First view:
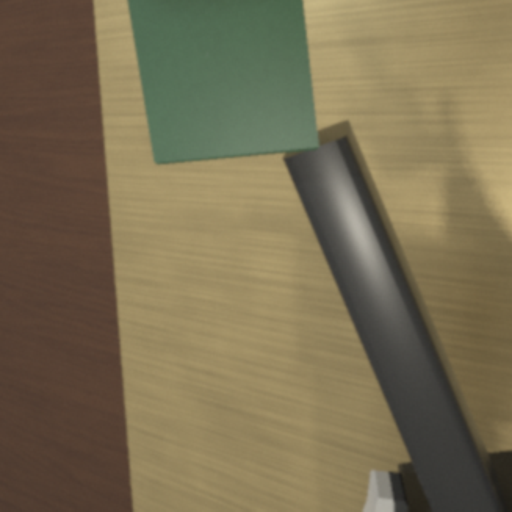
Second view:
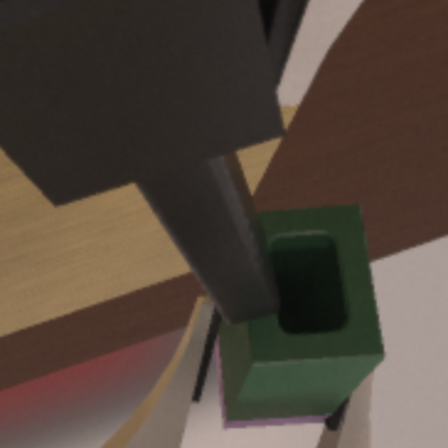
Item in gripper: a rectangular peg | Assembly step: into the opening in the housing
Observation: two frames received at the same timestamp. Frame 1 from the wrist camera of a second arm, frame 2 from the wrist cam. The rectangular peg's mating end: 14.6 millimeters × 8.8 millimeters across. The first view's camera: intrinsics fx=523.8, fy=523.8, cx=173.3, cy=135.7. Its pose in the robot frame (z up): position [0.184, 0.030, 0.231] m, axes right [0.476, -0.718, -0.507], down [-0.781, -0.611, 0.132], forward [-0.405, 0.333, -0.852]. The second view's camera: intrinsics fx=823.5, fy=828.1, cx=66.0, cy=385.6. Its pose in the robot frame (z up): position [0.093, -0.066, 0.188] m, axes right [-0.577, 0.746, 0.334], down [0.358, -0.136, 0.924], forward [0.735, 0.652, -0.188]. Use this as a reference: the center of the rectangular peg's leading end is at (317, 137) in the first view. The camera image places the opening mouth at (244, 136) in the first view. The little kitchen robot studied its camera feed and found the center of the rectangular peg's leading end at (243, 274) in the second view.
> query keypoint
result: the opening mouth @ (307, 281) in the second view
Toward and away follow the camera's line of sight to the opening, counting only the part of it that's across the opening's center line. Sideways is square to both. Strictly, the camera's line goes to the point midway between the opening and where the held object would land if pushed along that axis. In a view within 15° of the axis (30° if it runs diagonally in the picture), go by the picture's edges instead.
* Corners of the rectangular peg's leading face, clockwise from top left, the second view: (206, 239), (262, 223), (282, 312), (224, 326)
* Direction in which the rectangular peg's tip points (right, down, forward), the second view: [0.35, 0.18, 0.92]
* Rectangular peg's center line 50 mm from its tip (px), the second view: (168, 116)

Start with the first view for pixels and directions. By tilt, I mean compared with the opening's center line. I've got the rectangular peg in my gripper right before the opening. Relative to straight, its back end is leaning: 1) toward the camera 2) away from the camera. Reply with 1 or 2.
1

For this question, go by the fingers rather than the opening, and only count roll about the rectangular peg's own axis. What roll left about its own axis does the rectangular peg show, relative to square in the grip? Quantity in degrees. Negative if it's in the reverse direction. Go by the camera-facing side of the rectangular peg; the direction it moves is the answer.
6
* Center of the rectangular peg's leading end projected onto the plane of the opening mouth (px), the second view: (242, 279)
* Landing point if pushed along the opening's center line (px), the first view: (316, 126)

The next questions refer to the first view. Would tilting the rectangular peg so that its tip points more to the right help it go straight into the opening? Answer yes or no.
yes

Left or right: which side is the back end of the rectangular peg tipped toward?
Right
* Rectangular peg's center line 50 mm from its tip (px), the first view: (451, 456)
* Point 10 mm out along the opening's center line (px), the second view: (322, 253)

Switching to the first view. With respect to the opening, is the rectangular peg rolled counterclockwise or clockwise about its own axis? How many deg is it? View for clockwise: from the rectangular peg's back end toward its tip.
Counterclockwise, 5 degrees
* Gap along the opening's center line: 1.6 mm
